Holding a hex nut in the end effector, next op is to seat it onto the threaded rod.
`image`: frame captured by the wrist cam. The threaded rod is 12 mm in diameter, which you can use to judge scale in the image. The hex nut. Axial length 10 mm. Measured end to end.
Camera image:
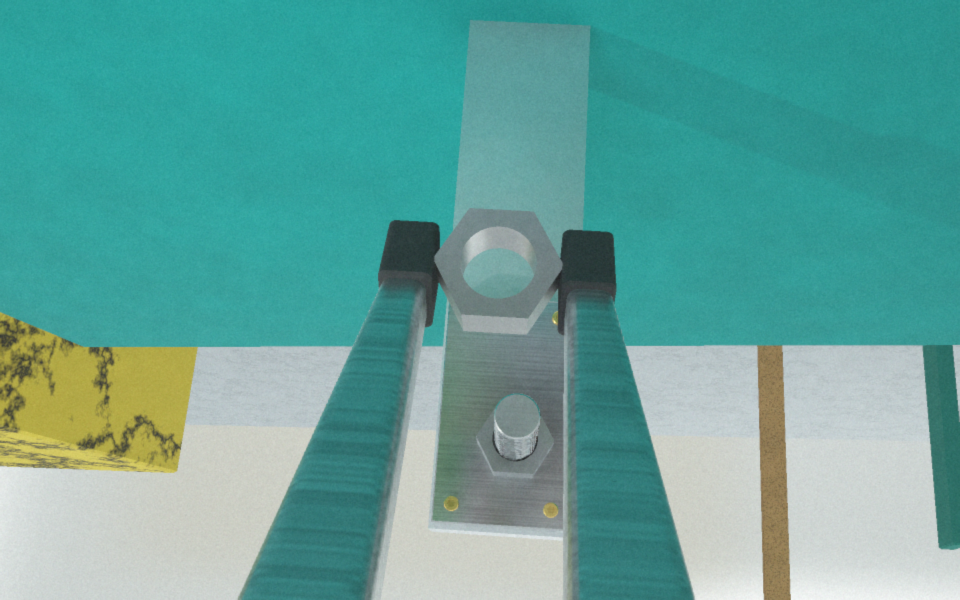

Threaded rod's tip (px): [517, 415]
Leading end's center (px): [498, 281]
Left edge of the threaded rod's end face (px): [494, 416]
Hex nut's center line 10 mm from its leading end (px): [498, 262]
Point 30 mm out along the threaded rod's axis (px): [519, 389]
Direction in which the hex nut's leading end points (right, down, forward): [0.02, 0.31, 0.95]
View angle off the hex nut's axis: 19°
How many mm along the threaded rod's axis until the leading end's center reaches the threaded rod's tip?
Unclear from nearly end-on: roughly 63 to 87 mm. A side view would settle it.
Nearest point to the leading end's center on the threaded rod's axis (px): [523, 339]
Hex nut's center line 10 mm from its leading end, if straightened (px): [498, 262]
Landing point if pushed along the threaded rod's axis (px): [499, 374]
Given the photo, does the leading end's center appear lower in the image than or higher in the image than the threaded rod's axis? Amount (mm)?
10.7 mm higher
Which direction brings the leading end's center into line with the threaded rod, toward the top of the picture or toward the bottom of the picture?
Down
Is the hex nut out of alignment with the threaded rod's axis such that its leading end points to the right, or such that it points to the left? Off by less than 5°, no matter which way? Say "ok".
ok
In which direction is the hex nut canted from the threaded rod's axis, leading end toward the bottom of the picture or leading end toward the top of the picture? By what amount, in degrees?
0°
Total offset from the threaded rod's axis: 11.6 mm
